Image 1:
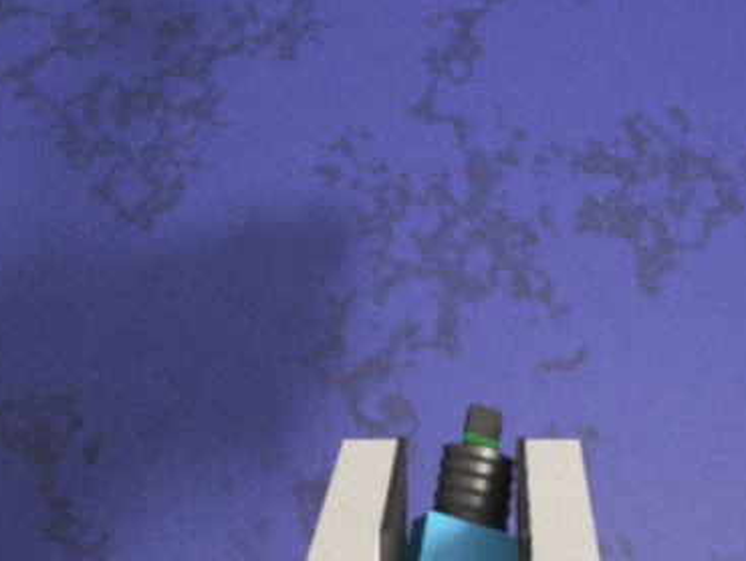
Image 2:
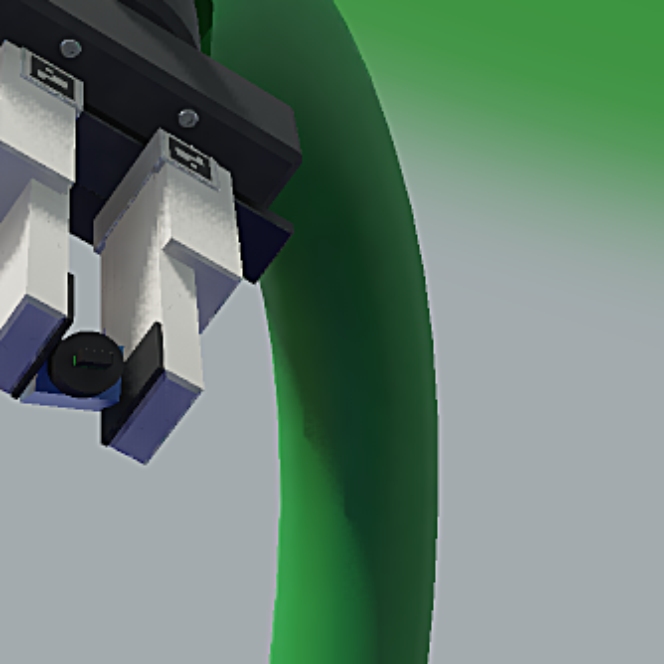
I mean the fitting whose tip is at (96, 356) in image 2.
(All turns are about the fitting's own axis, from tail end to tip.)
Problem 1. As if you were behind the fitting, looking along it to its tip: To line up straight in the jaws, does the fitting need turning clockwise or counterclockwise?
Counterclockwise
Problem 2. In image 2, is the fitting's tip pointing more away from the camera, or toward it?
Toward
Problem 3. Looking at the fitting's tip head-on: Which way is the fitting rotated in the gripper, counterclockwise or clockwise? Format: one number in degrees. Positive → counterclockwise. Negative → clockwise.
20
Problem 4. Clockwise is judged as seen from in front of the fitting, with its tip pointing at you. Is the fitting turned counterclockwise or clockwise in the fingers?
Counterclockwise
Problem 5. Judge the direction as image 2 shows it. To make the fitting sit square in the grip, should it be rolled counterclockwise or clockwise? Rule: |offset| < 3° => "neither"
Clockwise
